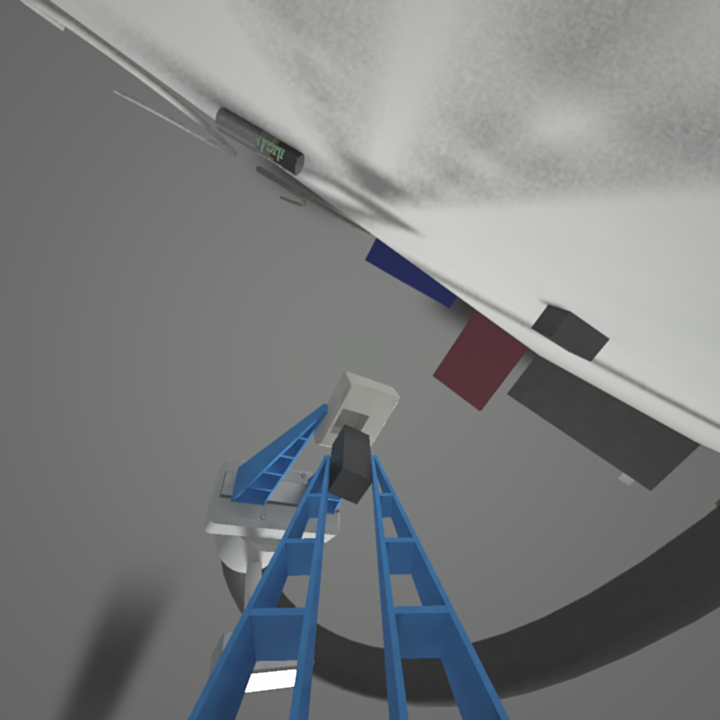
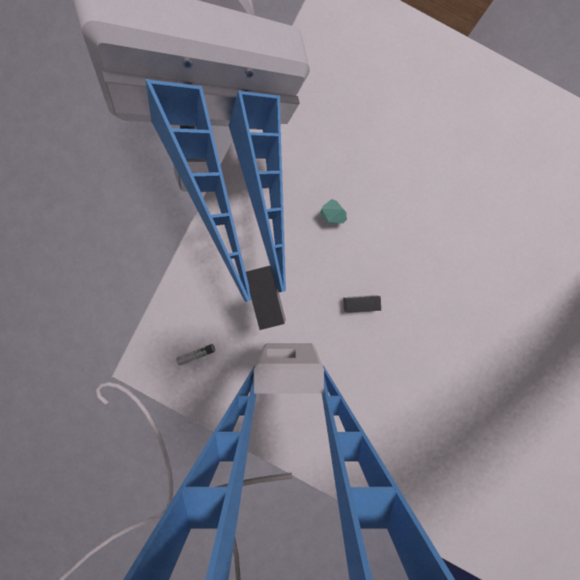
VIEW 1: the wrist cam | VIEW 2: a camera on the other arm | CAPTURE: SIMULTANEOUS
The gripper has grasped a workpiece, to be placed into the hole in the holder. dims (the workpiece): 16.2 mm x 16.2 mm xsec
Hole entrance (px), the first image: (349, 424)
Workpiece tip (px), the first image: (350, 439)
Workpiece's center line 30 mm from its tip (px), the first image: (350, 475)
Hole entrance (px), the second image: (280, 353)
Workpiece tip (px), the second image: (273, 324)
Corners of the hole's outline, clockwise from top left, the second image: (266, 348), (295, 348), (296, 358), (263, 358)
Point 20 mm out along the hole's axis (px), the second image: (280, 322)
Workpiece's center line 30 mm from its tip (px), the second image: (261, 280)
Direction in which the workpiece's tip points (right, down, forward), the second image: [0.25, 0.97, 0.04]
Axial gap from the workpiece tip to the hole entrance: 18.3 mm
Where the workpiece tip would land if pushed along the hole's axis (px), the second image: (273, 352)
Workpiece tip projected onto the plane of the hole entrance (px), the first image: (344, 420)
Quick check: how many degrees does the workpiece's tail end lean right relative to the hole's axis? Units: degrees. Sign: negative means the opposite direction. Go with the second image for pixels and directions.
-14
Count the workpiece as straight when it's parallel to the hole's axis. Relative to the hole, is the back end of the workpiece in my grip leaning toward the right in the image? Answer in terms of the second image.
No
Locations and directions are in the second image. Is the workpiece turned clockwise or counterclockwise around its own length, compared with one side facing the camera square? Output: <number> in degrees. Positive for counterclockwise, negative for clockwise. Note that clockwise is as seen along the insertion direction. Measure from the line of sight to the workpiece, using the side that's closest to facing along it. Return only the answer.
-8
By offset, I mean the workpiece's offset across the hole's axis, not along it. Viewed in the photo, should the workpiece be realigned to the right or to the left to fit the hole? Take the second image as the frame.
Right
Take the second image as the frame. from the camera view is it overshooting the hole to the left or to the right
to the left
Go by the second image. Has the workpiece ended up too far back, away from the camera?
Yes
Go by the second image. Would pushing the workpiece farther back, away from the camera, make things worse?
Yes
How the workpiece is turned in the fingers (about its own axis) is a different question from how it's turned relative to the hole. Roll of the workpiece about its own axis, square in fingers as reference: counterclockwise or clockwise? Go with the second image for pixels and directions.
Clockwise
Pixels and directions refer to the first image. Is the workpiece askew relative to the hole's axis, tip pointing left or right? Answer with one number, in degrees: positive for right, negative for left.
+11
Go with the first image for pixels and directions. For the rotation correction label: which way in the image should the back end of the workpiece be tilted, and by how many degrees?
Right, 11°
